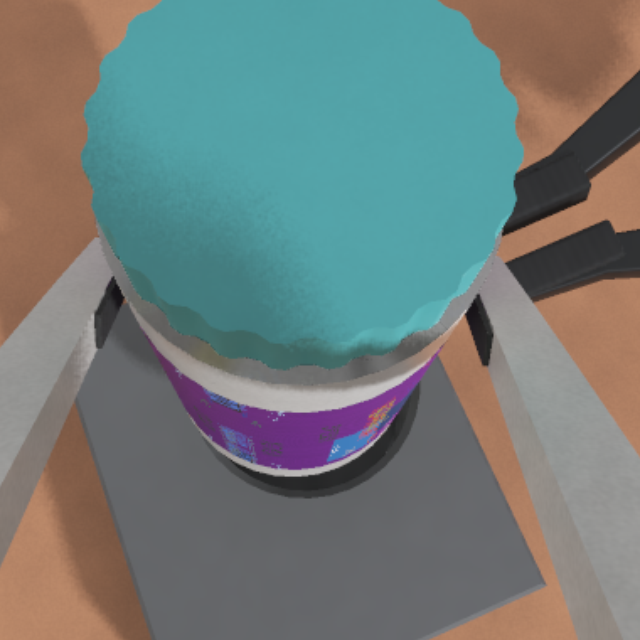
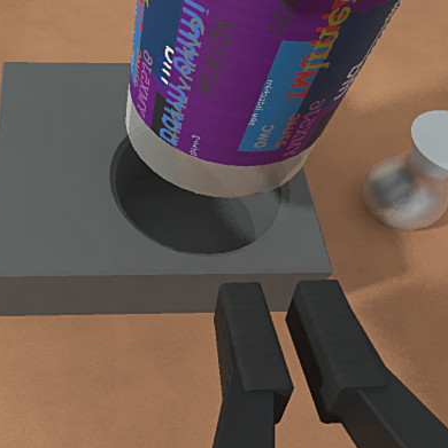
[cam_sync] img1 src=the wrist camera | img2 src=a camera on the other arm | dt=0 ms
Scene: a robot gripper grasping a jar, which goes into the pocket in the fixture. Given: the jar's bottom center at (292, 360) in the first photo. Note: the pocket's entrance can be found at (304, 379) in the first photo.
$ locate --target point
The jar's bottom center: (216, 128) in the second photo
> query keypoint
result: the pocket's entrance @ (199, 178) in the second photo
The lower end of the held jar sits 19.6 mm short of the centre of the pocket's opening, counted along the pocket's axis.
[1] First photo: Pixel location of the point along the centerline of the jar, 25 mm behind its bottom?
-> (293, 332)

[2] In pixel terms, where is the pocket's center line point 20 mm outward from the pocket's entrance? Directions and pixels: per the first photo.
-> (306, 360)

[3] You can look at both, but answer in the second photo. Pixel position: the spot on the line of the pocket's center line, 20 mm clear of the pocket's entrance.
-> (213, 134)

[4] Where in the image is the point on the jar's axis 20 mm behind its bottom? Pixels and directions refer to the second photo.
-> (234, 72)

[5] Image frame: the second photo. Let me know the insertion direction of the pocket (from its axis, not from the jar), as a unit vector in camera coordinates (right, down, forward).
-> [-0.04, 0.46, 0.89]

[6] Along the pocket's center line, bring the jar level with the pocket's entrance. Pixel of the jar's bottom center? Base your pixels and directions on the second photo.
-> (202, 170)

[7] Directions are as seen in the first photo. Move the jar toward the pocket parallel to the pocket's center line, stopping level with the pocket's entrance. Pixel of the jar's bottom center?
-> (291, 379)

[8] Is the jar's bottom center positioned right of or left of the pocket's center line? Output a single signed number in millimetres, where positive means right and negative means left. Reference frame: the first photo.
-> -3.4

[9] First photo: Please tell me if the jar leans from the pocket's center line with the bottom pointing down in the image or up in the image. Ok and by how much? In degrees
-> 0°

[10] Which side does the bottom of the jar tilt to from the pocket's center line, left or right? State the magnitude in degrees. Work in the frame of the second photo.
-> 0°
